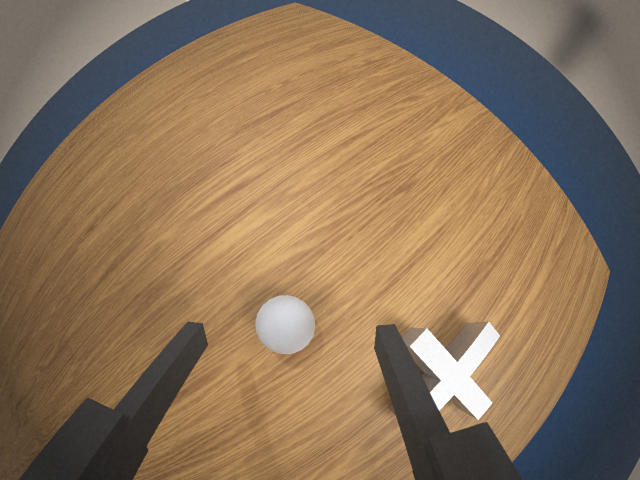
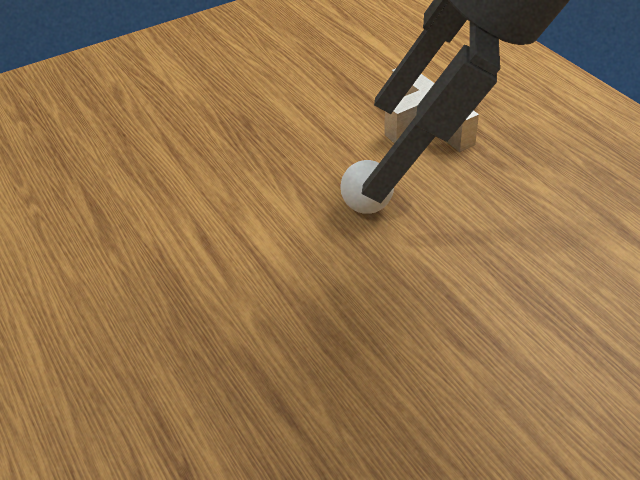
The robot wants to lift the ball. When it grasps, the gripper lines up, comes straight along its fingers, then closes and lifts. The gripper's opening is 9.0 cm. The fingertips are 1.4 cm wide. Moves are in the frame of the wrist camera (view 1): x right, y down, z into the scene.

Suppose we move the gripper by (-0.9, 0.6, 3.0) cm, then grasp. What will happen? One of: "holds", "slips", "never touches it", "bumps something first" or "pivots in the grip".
holds

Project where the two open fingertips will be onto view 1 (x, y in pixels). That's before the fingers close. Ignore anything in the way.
(213, 326) and (351, 329)

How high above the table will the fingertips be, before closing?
2.0 cm

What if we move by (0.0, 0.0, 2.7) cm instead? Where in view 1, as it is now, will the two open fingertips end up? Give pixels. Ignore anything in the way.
(223, 319) and (365, 320)

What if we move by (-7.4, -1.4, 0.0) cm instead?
(110, 296) and (230, 308)
